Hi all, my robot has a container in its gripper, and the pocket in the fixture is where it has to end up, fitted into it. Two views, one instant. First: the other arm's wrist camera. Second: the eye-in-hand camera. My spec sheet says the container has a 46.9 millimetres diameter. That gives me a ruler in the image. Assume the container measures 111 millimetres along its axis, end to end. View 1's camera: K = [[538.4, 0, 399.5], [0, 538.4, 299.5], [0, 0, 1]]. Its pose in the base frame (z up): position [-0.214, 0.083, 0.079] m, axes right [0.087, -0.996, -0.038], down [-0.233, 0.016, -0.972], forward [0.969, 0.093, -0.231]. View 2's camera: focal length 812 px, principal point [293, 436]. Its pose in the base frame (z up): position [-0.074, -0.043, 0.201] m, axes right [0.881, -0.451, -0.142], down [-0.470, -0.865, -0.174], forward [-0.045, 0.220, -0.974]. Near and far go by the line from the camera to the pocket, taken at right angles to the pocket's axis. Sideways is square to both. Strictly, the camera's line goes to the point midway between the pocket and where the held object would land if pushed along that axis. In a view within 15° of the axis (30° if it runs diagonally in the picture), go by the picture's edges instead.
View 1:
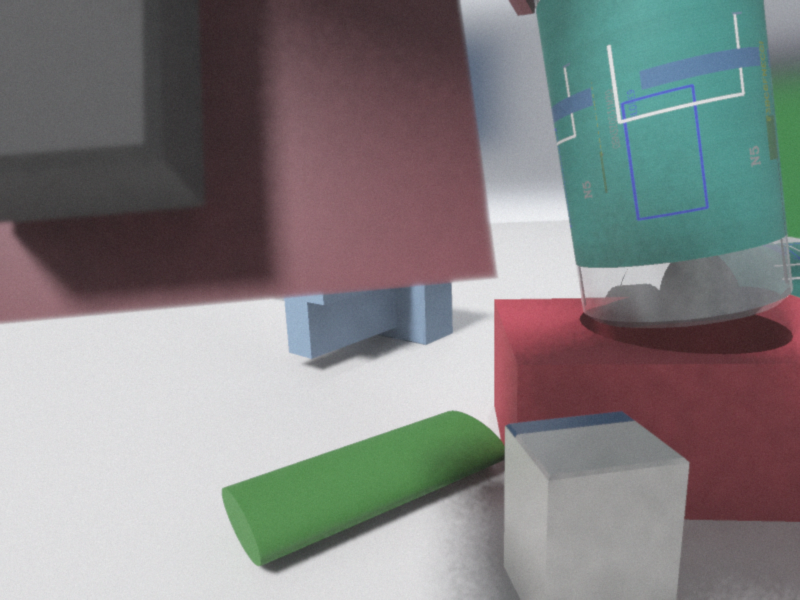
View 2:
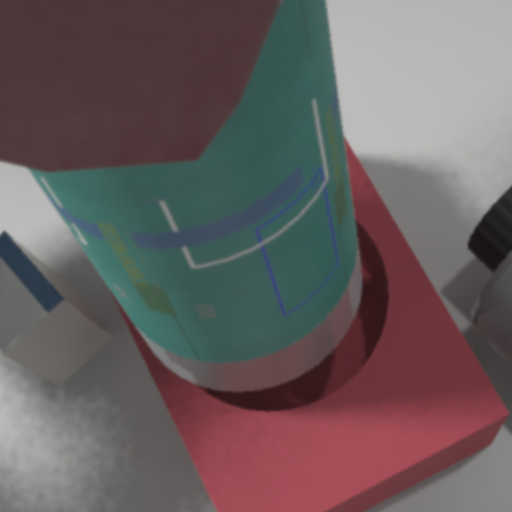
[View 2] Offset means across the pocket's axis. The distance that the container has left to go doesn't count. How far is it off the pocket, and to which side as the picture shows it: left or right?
3.6 mm to the left
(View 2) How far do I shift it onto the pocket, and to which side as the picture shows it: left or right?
3.6 mm to the right
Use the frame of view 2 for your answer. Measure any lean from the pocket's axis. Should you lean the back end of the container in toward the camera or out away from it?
toward
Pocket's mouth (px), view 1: [678, 323]
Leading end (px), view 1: [680, 305]
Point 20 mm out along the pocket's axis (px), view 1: [684, 247]
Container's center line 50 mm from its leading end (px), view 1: [653, 105]
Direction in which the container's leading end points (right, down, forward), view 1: [0.20, 0.97, 0.14]
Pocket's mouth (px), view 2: [272, 298]
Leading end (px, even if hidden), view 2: [249, 292]
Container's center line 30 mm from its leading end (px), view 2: [215, 202]
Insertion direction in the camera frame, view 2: [0.14, 0.17, 0.97]
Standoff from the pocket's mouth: 5.9 mm
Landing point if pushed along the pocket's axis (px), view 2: [255, 301]
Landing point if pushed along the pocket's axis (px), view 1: [678, 327]
